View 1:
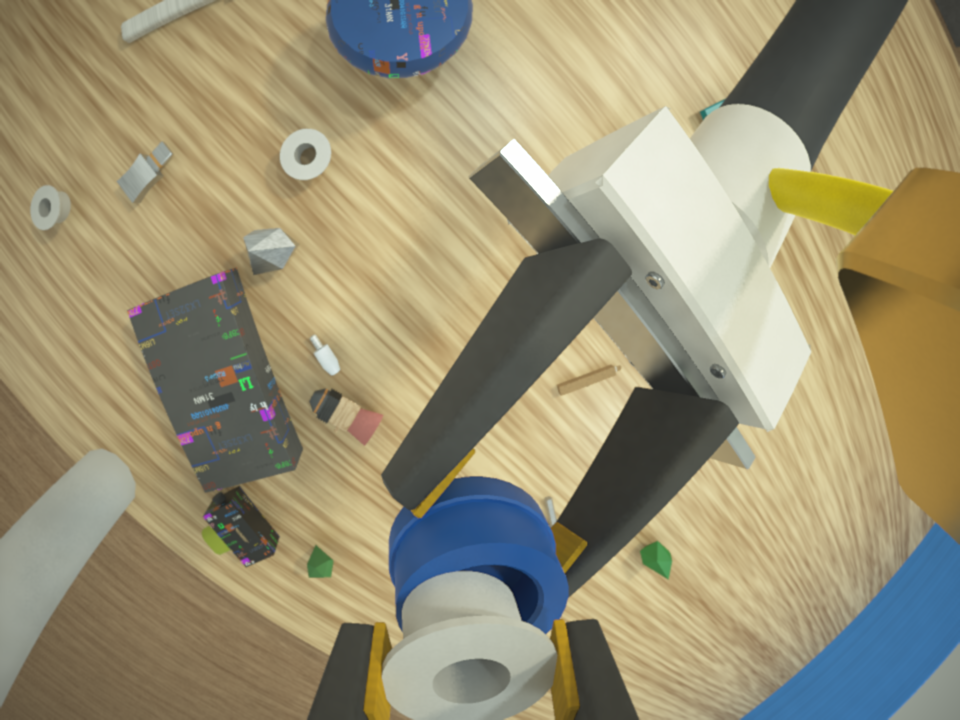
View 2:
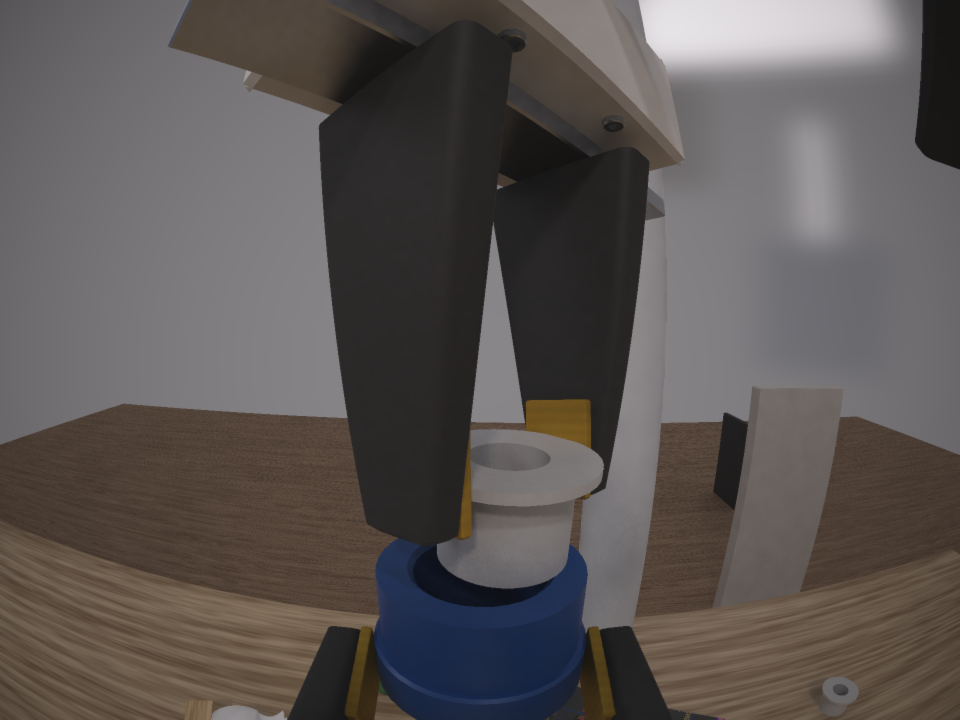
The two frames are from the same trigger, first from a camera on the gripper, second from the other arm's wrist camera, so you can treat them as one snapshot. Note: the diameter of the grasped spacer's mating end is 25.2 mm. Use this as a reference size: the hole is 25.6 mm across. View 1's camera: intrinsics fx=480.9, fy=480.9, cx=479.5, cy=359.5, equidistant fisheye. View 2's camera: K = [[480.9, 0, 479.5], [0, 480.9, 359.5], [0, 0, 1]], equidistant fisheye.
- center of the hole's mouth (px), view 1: [484, 609]
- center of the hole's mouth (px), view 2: [481, 564]
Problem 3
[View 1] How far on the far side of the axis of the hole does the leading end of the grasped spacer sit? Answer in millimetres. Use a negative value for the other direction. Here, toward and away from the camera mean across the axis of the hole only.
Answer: -0.8
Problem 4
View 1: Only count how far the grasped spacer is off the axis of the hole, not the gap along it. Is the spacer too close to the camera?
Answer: Yes.
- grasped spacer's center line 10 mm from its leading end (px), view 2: [505, 506]
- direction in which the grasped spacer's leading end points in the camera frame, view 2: [-0.04, 0.99, 0.14]
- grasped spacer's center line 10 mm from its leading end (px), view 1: [465, 645]
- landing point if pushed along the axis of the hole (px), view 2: [502, 554]
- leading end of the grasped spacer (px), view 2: [502, 551]
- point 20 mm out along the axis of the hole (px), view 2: [483, 465]
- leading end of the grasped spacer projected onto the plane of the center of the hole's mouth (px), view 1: [458, 611]
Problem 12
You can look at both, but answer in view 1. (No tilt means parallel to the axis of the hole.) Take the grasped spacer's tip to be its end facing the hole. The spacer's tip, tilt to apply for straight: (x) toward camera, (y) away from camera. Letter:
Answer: x
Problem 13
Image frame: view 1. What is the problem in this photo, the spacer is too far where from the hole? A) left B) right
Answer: A
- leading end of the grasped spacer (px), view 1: [459, 613]
